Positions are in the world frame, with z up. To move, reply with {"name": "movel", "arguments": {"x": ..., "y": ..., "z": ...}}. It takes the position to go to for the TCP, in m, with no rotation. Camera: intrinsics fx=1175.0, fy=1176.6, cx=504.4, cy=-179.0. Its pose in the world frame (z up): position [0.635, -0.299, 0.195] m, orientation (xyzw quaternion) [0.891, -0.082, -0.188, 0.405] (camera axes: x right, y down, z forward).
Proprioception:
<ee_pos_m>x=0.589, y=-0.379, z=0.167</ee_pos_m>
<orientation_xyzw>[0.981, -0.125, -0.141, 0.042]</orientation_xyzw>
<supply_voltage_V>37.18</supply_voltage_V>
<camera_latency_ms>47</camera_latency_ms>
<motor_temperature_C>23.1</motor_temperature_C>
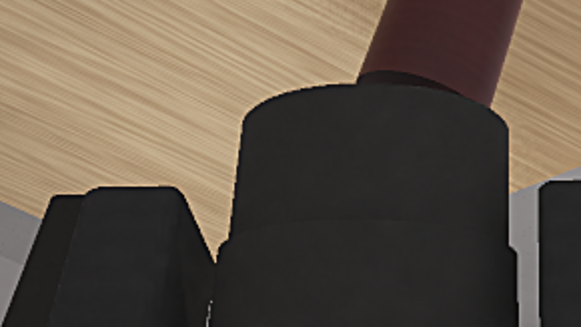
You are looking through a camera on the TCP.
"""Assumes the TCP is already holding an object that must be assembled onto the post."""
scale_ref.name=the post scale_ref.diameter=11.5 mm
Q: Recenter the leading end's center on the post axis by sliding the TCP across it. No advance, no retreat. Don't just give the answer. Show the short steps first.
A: Now at x=0.589, y=-0.379, z=0.167
Move by x=0.002, y=-0.002, z=0.000
x: 0.589 + 0.002 = 0.591
y: -0.379 - 0.002 = -0.381
z: 0.167 + 0.000 = 0.167
=> {"name": "movel", "arguments": {"x": 0.591, "y": -0.381, "z": 0.167}}
